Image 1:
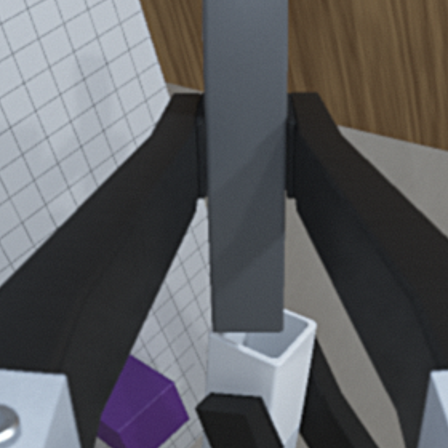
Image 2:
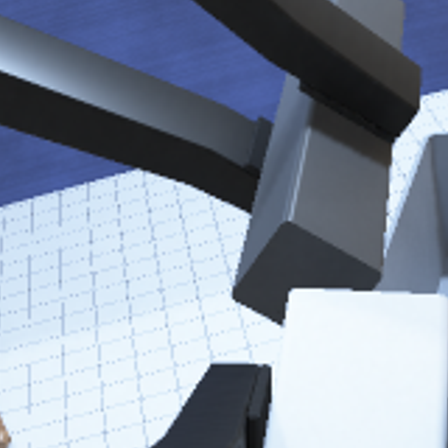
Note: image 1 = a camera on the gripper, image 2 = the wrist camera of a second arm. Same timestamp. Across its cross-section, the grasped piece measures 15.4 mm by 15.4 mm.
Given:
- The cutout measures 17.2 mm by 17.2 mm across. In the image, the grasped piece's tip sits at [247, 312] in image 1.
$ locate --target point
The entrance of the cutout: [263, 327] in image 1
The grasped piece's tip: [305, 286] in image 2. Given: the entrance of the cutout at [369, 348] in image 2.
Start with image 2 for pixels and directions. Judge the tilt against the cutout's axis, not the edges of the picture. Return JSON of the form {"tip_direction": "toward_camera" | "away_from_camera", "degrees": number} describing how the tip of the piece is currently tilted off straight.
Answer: {"tip_direction": "toward_camera", "degrees": 5}
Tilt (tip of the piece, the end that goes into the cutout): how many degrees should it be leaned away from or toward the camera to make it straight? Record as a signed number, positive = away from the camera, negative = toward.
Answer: 5°
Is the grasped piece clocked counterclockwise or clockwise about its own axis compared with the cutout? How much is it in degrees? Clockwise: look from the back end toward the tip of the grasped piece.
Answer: Counterclockwise, 32 deg
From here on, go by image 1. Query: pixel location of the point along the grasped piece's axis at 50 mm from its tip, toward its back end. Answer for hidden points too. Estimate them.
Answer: [245, 101]
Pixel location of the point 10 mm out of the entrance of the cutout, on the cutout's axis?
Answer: [267, 295]
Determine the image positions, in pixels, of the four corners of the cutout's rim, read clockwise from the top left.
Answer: [213, 332], [251, 298], [311, 322], [276, 360]
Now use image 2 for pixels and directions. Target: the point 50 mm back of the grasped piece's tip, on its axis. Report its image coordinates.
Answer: [335, 110]
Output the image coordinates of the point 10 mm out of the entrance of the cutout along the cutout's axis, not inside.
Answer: [374, 295]
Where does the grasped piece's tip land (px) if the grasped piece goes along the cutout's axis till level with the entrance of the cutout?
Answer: [296, 342]
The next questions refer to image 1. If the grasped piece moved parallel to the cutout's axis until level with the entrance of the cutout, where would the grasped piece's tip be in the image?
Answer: [244, 348]
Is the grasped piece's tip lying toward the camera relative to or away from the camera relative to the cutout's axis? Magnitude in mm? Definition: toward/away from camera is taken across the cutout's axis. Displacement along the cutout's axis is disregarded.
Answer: Toward, 8.3 mm
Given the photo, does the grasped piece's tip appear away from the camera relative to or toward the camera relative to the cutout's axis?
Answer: Toward
